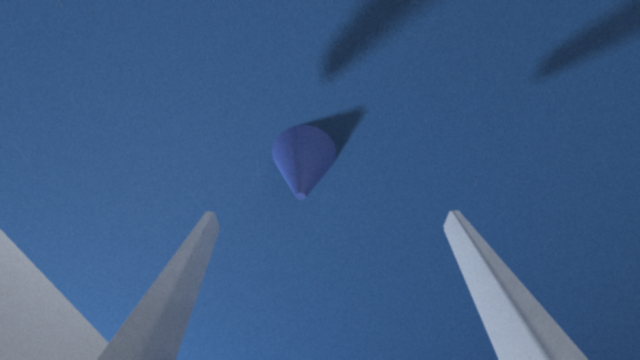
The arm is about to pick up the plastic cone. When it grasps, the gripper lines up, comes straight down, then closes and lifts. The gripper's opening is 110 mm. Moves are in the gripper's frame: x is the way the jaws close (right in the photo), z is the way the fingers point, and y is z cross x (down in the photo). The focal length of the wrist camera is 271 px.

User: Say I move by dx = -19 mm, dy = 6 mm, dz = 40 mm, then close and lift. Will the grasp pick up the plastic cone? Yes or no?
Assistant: Yes
